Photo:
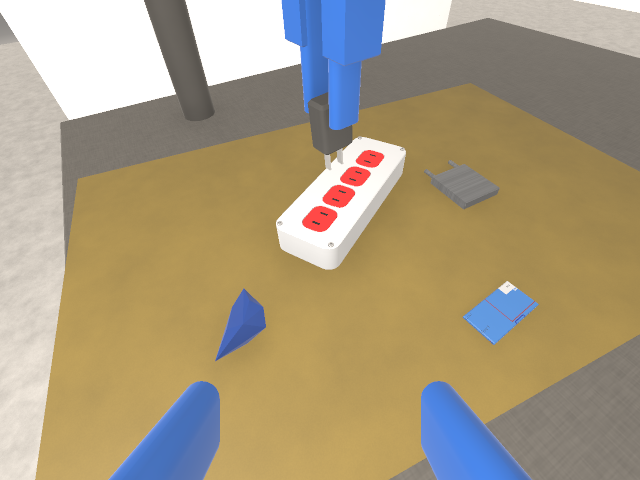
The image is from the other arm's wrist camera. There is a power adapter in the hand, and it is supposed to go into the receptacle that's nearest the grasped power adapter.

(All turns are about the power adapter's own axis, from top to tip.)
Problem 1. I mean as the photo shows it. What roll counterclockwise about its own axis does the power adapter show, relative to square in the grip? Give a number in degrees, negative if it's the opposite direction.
0
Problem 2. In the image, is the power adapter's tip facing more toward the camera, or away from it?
away
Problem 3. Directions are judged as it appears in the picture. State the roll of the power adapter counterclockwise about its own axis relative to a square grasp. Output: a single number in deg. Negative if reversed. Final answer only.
0
